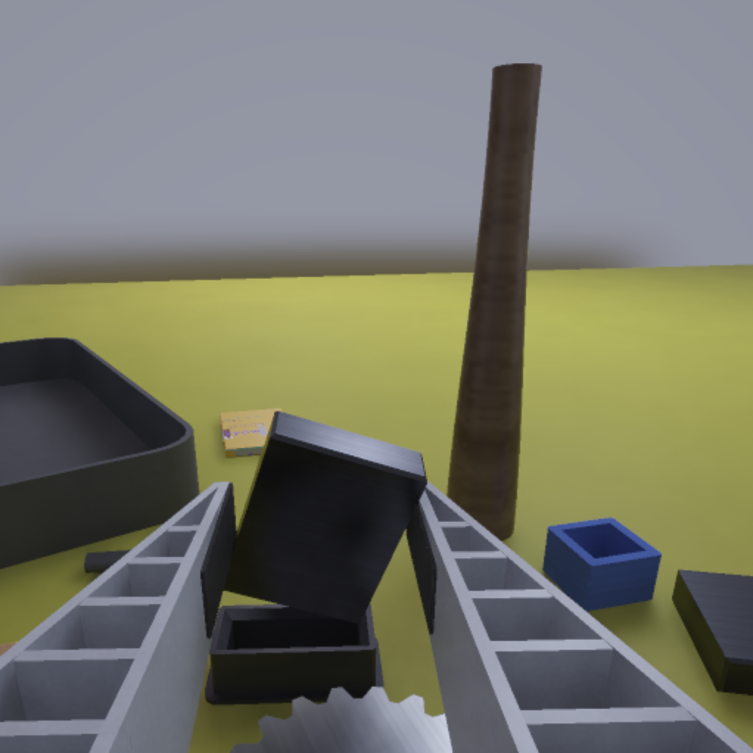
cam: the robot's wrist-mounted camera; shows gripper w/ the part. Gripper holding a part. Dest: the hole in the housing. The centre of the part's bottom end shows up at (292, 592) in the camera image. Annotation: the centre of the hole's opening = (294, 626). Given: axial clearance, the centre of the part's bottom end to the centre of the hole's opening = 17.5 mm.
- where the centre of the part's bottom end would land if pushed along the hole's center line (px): (294, 659)
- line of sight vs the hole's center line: 53 degrees
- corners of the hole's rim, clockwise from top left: (231, 613), (357, 610), (360, 640), (225, 644)
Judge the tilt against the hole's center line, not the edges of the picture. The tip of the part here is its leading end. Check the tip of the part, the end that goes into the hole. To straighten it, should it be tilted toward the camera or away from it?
Toward the camera
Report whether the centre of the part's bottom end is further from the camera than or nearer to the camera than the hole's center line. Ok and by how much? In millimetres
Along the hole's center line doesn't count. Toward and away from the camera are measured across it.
11.7 mm nearer
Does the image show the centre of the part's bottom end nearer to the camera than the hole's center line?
yes
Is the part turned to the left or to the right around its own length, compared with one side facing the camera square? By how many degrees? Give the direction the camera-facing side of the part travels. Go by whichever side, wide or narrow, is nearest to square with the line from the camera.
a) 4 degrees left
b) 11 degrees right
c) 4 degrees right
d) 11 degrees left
b
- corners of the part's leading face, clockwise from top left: (230, 563), (354, 594), (355, 622), (224, 590)
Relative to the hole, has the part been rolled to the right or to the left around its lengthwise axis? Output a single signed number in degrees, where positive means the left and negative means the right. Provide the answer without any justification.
1
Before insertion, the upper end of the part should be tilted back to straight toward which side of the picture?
Left
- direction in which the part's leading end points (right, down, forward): [-0.32, 0.82, 0.48]
